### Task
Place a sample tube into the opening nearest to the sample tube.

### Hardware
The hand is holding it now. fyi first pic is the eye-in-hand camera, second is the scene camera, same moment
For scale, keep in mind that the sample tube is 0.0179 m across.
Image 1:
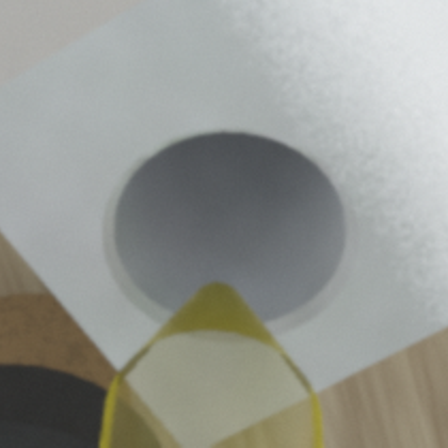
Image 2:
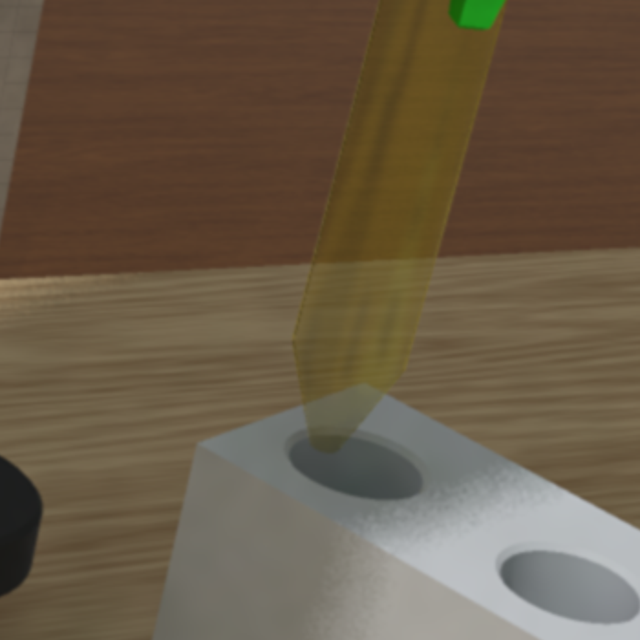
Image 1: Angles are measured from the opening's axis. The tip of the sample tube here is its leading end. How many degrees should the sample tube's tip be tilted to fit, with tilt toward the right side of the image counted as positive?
-2°
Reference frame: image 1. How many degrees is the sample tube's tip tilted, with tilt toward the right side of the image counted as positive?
2°
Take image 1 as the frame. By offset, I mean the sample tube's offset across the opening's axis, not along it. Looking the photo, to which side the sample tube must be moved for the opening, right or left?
Right
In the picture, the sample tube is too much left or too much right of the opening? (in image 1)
Too much left
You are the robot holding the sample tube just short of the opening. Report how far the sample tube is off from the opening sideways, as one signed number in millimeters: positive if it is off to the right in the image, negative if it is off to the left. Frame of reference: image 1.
-1 mm
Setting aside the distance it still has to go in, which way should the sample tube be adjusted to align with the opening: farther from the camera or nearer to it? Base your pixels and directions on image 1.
Nearer
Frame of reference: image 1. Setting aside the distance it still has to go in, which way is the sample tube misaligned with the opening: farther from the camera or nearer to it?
Farther
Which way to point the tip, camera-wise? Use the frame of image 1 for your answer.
Toward the camera.
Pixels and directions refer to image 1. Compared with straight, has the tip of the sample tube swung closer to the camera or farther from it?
farther
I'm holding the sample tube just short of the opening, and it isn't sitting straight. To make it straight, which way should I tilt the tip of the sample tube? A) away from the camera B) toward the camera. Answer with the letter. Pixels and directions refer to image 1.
B
